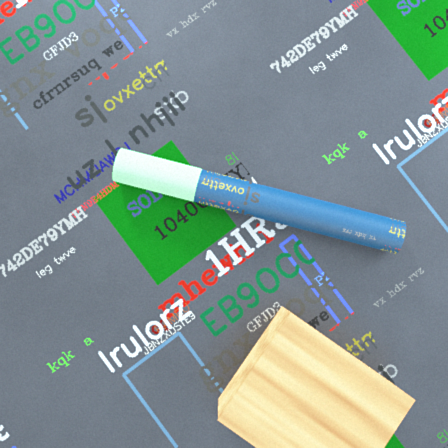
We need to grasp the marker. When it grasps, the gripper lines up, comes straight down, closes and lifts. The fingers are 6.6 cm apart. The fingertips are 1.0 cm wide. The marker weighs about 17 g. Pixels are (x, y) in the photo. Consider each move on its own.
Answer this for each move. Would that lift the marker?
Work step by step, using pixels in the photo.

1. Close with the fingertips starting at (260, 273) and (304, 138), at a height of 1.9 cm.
Way in: clear.
Between the pads: nothing. They close 0.3 cm short of it.
Answer: No.

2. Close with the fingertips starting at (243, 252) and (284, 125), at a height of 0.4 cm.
Way in: clear.
The fingers overlap it by 1.2 cm from their tips.
Width at the pads: 1.6 cm
Once gripped, the pads press on it head-on.
Weight: about 17 g
Center of mass: (257, 200), 0.1 cm horizontally from the middle of where it's gripped
The pads can hold that.
Answer: Yes.

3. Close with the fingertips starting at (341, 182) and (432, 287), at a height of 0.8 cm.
Way in: clear.
The fingers overlap it by 0.8 cm from their tips.
They meet a corner or a slope.
That's too steep for friction to hold.
Answer: No.

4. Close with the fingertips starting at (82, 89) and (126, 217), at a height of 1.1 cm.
Way in: clear.
The fingers overlap it by 0.5 cm from their tips.
They only catch its edge, so the first finger pushes it aside.
Answer: No.

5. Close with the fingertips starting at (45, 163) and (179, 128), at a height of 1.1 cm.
Way in: clear.
The fingers overlap it by 0.4 cm from their tips.
They only catch its edge, so the first finger pushes it aside.
Answer: No.

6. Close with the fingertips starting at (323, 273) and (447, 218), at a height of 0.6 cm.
Way in: clear.
The fingers overlap it by 1.0 cm from their tips.
They meet a corner or a slope.
That's too steep for friction to hold.
Answer: No.
